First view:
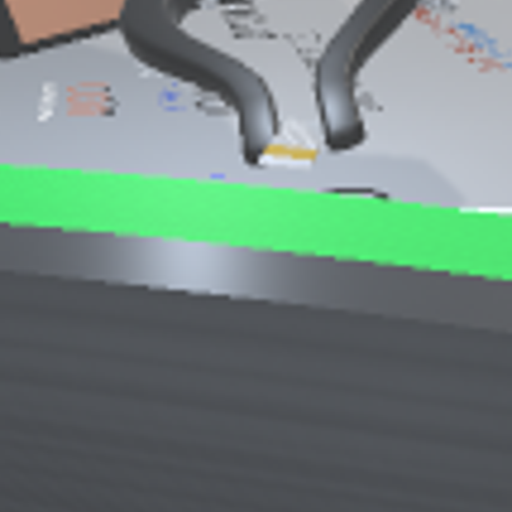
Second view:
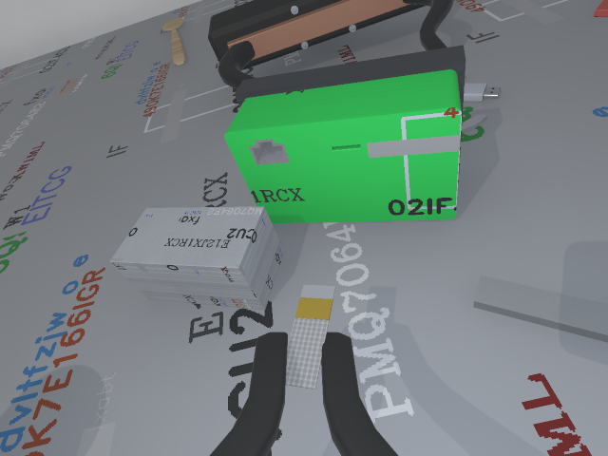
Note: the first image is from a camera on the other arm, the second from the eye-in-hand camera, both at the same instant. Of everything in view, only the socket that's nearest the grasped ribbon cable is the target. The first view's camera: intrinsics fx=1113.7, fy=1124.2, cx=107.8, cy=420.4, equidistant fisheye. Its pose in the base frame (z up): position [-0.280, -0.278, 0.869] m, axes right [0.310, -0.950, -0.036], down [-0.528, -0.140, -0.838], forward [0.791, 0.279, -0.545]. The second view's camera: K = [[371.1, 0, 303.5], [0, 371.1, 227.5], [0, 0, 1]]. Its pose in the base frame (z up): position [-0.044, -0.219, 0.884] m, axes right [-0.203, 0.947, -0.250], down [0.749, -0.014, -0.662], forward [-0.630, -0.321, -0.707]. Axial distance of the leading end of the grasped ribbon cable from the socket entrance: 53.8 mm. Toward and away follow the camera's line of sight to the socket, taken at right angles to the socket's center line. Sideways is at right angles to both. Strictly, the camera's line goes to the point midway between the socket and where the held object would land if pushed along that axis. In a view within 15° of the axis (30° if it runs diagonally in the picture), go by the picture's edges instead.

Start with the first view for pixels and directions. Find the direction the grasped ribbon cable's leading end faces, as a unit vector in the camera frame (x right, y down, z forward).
[-0.33, 0.52, -0.79]
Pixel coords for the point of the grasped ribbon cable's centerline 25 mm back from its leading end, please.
[307, 124]
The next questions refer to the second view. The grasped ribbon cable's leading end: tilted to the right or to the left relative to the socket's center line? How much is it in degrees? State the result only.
Right, 1 degree
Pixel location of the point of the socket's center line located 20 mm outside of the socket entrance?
[337, 186]
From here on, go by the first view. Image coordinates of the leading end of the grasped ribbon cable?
[283, 166]
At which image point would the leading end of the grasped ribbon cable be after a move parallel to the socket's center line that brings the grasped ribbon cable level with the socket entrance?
[212, 301]
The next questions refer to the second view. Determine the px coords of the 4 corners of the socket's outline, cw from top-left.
[332, 147], [359, 145], [360, 148], [332, 150]
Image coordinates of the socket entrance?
[346, 147]
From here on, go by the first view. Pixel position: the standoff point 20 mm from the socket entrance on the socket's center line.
[236, 206]
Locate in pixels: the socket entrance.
[204, 262]
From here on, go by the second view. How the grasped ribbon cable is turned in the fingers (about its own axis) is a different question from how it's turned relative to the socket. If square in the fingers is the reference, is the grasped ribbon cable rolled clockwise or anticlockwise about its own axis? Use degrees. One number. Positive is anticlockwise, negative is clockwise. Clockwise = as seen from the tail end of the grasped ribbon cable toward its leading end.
16
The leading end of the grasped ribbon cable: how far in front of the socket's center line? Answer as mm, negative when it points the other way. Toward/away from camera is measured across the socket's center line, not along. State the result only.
-5.6
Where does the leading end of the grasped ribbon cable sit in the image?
[319, 285]
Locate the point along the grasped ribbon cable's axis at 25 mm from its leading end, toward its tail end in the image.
[298, 377]
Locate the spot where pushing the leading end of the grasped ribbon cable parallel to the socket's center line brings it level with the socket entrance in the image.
[345, 160]
